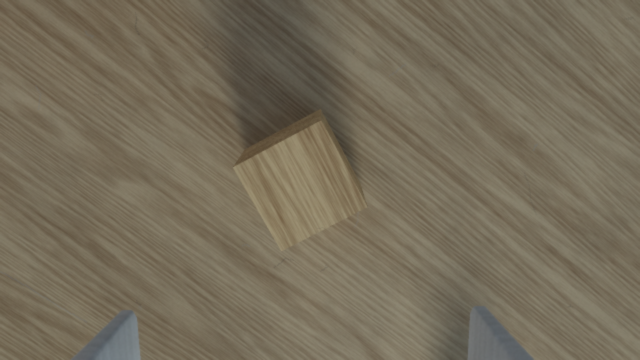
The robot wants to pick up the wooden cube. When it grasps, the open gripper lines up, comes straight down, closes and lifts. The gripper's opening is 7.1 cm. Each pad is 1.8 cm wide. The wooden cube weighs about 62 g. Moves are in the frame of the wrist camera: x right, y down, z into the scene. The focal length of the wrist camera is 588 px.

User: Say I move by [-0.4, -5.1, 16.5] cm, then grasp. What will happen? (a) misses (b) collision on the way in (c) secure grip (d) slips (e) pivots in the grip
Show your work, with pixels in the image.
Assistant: Open fingertips: [232, 148] and [375, 146]
Their height above the table: 2.9 cm
Way in: clear.
The fingers overlap it by 1.8 cm from their tips.
Width at the pads: 5.3 cm
Once gripped, the pads press on it about 10° from head-on.
Weight: about 62 g
Center of mass: [301, 176], 1.6 cm horizontally from the middle of where it's gripped
The pads can hold that.
Answer: c
